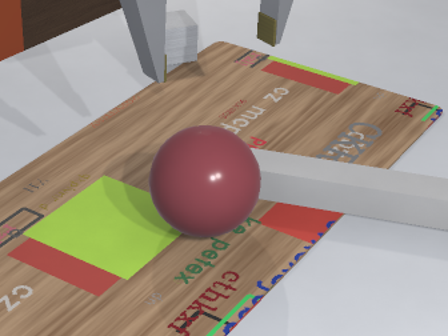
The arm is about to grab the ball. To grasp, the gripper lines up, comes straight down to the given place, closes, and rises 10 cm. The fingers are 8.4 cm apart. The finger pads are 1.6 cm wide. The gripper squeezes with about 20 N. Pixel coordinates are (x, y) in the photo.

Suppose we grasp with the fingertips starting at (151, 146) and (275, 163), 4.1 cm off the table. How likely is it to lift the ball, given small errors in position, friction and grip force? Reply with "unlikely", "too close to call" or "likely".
too close to call
